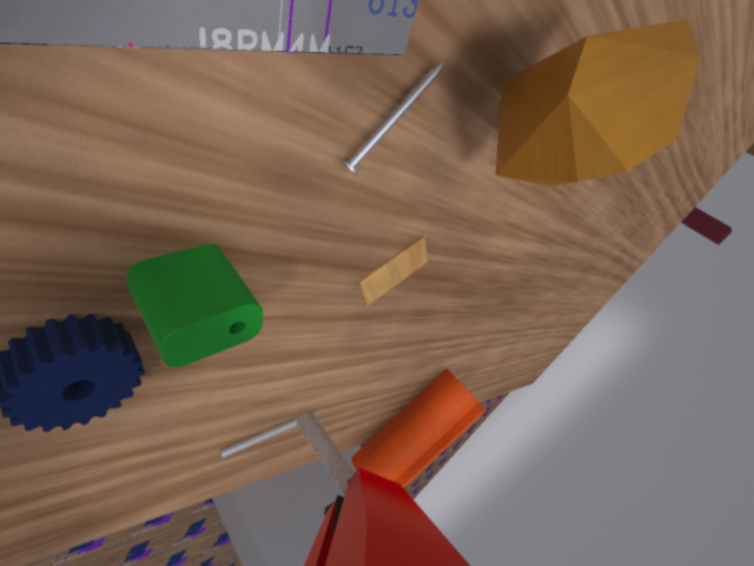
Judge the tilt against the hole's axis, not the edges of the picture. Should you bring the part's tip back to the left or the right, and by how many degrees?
The right, 2°

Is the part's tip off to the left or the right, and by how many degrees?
The left, 2°

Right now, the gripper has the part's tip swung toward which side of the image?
Left

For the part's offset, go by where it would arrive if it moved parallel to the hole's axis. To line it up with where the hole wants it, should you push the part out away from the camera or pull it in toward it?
Pull in

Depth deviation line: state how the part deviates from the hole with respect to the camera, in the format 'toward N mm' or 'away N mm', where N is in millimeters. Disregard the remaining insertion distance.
away 1.0 mm

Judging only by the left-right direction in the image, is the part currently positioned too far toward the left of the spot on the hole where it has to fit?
No

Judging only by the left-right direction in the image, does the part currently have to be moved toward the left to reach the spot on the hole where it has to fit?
Yes
